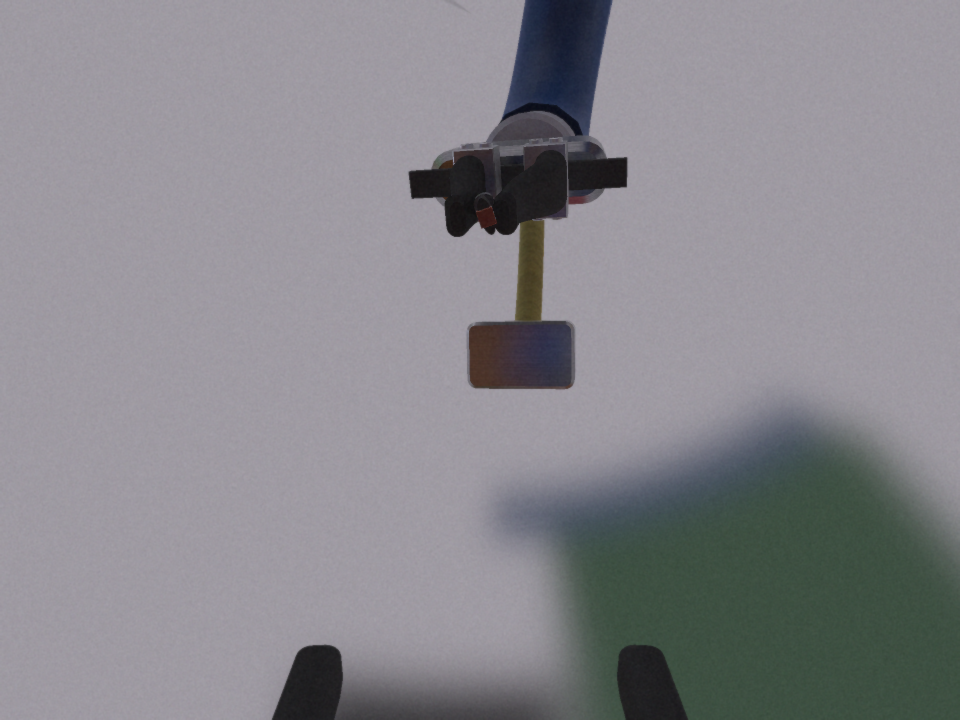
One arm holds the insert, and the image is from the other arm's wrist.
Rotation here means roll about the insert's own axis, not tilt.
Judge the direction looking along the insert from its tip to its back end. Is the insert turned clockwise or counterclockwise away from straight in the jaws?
Counterclockwise
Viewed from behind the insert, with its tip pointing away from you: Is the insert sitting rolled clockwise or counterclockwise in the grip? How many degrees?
Clockwise, 16 degrees
